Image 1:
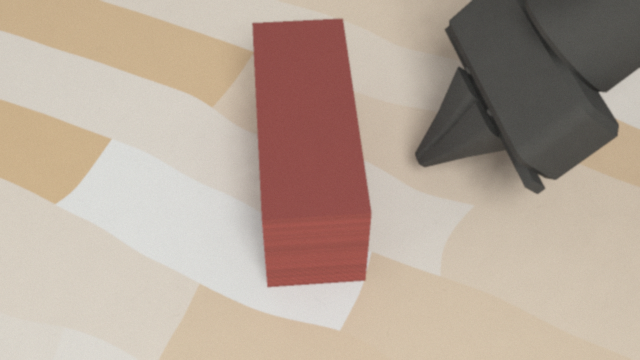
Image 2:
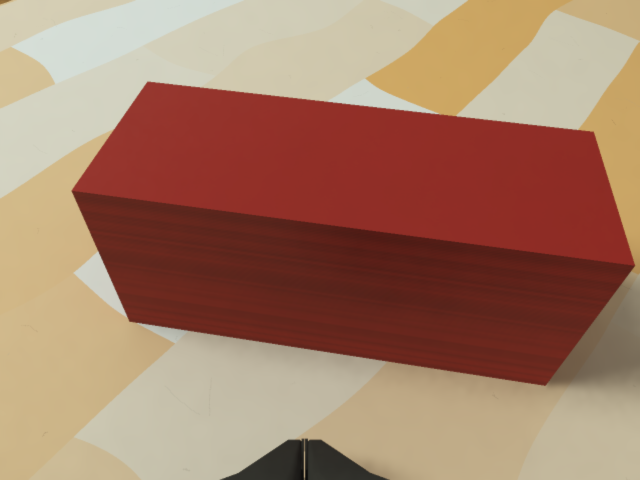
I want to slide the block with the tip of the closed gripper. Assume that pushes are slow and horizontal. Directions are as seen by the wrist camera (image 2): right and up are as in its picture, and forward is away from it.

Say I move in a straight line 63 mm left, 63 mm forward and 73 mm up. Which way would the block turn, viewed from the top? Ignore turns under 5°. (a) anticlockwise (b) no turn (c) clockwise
c
